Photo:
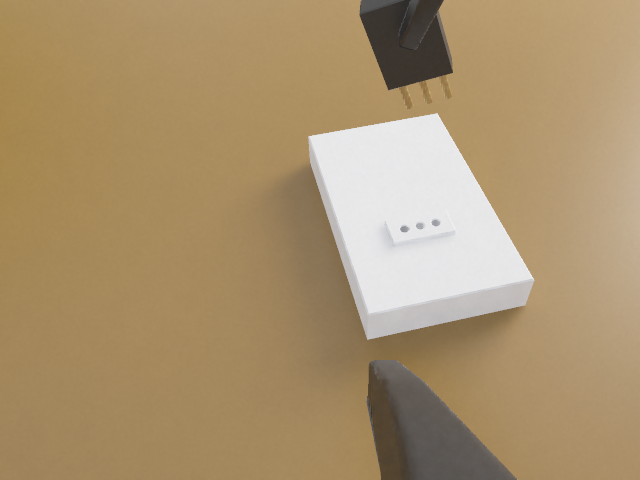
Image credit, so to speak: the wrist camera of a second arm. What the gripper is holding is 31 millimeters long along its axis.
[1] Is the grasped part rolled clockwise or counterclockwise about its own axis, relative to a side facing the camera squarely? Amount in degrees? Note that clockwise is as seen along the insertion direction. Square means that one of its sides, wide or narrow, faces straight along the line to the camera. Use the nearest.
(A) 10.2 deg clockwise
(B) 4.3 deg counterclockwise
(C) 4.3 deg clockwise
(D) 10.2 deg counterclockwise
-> A

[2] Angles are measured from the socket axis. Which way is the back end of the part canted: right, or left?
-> It's canted left.

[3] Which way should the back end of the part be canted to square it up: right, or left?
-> It should be canted right.

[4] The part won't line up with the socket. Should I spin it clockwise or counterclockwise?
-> Spin it 18.6° counterclockwise.

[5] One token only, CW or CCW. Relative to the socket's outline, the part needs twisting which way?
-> CCW

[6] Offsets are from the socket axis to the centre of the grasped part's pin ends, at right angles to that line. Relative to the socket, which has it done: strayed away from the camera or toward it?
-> away

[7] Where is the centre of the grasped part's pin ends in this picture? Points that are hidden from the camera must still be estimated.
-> (428, 101)

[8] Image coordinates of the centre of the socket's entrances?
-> (420, 225)

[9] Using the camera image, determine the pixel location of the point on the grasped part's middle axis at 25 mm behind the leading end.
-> (401, 17)

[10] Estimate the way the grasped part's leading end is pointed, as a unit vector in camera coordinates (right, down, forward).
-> [0.38, 0.62, 0.69]

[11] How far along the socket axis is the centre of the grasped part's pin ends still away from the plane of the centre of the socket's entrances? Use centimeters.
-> 4.48 cm

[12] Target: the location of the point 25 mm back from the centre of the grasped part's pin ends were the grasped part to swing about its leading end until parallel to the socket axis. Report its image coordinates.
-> (438, 10)

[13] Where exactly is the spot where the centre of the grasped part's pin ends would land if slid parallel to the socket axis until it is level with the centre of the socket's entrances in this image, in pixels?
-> (416, 220)
